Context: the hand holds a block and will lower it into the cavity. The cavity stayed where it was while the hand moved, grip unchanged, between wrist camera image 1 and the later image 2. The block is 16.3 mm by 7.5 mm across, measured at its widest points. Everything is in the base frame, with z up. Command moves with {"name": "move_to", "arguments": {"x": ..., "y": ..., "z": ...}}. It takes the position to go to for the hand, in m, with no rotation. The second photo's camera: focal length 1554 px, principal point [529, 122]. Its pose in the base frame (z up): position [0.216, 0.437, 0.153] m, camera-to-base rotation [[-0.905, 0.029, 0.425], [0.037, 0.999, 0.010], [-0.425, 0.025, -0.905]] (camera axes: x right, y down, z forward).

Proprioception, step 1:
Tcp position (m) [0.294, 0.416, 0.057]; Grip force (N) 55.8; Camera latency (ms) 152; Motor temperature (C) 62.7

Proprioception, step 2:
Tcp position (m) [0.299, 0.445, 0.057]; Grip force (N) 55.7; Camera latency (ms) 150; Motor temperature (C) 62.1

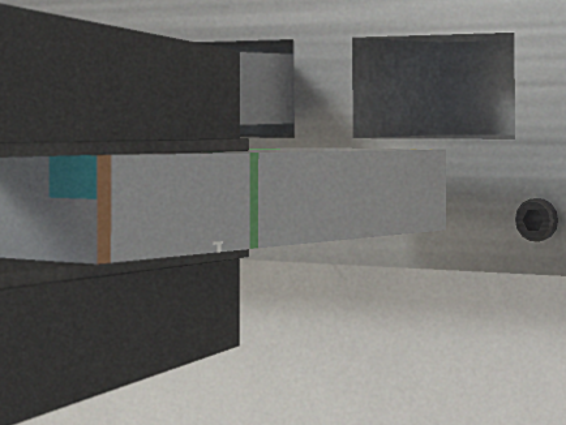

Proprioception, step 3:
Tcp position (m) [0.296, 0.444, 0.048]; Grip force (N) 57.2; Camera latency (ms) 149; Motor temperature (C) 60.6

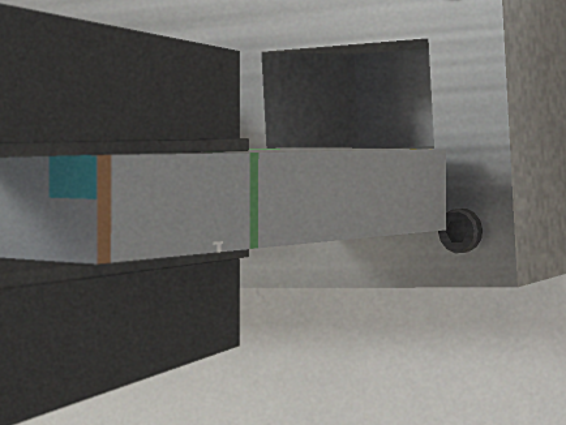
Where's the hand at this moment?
[0.296, 0.444, 0.048]

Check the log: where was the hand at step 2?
[0.299, 0.445, 0.057]
